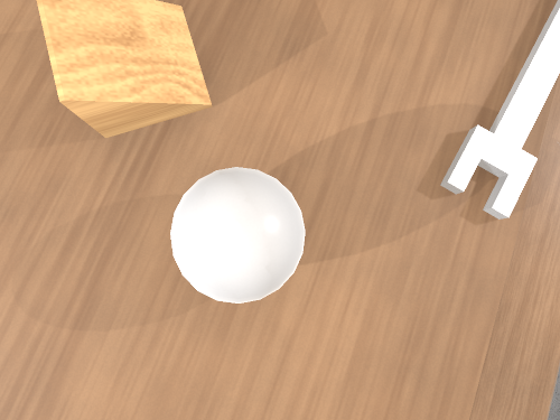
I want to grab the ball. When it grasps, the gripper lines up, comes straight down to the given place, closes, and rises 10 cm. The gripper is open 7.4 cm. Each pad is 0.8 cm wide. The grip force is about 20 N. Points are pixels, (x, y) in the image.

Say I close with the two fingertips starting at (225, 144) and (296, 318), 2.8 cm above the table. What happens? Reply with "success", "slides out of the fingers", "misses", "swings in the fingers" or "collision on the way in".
success
